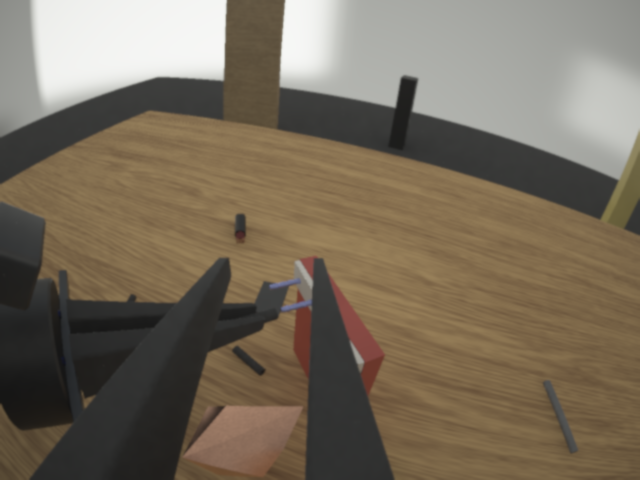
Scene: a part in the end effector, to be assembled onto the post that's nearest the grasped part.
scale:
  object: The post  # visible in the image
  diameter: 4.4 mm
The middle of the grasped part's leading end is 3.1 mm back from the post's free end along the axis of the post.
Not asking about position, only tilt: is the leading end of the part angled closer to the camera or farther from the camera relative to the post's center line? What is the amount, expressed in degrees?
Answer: 3° farther
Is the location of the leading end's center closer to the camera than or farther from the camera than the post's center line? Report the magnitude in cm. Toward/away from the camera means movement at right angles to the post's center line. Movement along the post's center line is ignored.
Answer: Hard to tell from this view: somewhere between 0.2 cm farther and 1.4 cm farther. I'd look again from closer, or from another side.
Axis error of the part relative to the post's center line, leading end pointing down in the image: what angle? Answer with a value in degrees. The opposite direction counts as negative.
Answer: -3
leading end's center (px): [275, 313]
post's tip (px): [281, 310]
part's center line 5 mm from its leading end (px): [269, 315]
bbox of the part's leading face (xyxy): [273, 307, 278, 319]
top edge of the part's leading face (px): [274, 307]
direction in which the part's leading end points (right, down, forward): [0.87, -0.22, 0.44]
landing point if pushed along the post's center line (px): [280, 312]
